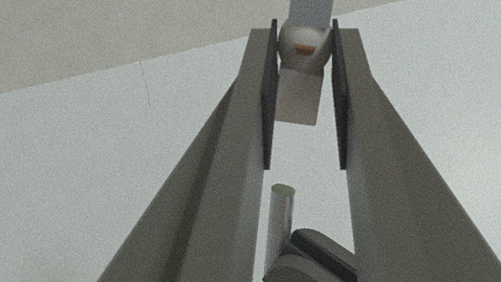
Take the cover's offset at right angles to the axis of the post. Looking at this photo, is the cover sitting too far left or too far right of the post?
It's sitting too far right.
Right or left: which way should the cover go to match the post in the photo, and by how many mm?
Left, 1.1 mm
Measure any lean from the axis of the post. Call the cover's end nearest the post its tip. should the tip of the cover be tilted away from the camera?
no
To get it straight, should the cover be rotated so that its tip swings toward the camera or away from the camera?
Toward the camera
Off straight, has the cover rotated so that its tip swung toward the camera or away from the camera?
Away from the camera
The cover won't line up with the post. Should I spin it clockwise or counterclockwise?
Spin it 17° clockwise.
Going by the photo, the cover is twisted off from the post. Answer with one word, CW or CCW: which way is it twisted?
CCW
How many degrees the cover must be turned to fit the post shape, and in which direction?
17° clockwise
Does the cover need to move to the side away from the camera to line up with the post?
No
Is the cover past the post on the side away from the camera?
Yes
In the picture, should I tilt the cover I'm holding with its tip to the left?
No
